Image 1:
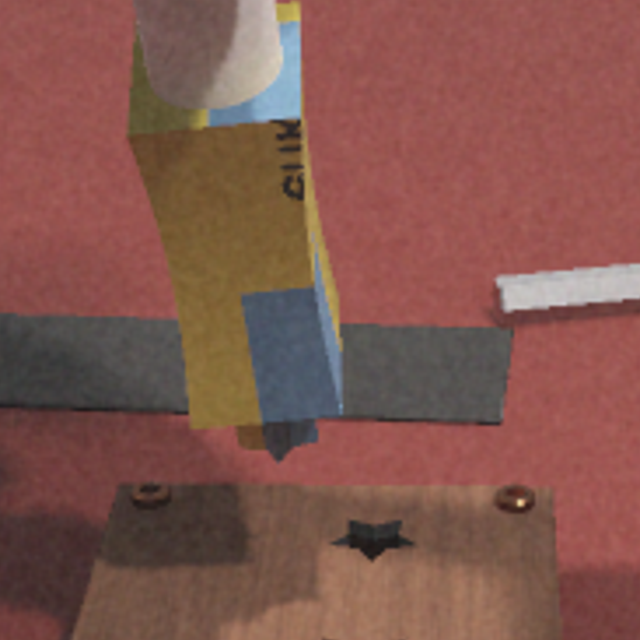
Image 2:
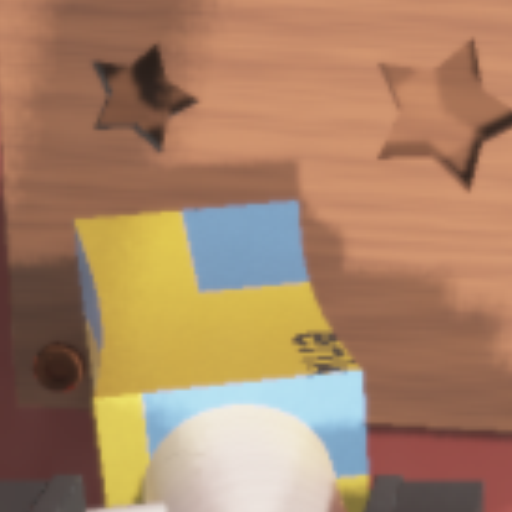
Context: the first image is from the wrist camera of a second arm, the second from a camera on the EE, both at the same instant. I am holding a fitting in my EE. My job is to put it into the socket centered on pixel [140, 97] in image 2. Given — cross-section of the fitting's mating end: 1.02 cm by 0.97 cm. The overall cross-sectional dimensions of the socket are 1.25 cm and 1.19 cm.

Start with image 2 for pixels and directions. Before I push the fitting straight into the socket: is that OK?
No. Tilt the fitting's rear end 16 degrees left and 5 degrees up in the image, pivoting on its leading end. Twist it 3 degrees clockwise, as seen from its rear end. Move the fitting 7.8 mm left and 11.9 mm up in the image. Then slide it straight in.
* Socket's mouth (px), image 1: [373, 538]
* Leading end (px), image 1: [279, 436]
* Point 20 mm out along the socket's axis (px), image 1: [371, 401]
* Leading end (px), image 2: [185, 252]
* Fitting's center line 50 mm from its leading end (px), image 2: [235, 470]
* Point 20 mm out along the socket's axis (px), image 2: [95, 142]
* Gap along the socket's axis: 19.1 mm
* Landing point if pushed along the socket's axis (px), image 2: [220, 202]
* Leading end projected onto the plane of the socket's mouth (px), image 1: [284, 568]

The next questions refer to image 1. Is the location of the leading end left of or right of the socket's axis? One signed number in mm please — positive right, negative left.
-12.0

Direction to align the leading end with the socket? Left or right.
Right
